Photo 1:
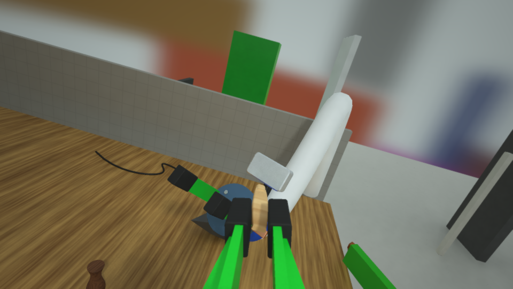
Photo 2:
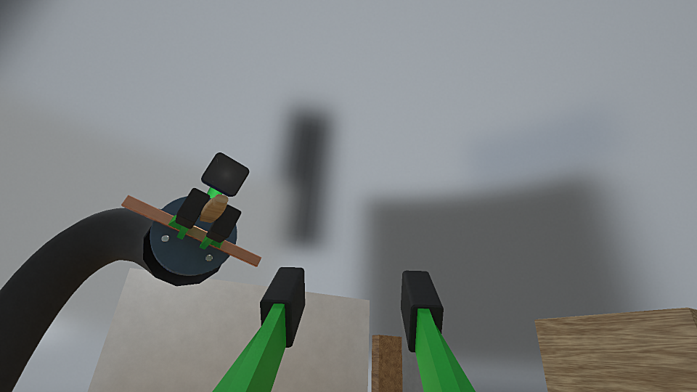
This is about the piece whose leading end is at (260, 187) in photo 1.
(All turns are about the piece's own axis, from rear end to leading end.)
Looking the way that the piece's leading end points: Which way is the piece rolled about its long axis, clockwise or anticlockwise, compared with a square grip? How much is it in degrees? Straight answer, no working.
clockwise, 15 deg
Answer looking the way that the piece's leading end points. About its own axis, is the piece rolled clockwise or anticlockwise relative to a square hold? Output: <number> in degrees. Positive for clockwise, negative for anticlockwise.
15
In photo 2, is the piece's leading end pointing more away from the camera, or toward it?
toward
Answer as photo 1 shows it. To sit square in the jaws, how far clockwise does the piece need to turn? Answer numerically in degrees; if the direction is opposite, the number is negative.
-15
